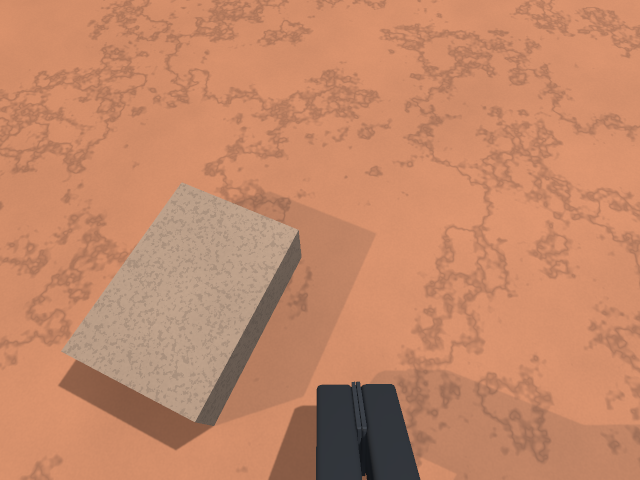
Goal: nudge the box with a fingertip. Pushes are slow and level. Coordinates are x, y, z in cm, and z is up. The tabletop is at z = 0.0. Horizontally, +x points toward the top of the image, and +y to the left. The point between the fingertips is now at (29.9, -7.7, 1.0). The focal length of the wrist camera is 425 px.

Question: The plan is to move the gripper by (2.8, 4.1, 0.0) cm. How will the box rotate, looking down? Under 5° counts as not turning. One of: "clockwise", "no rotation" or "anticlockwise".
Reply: no rotation
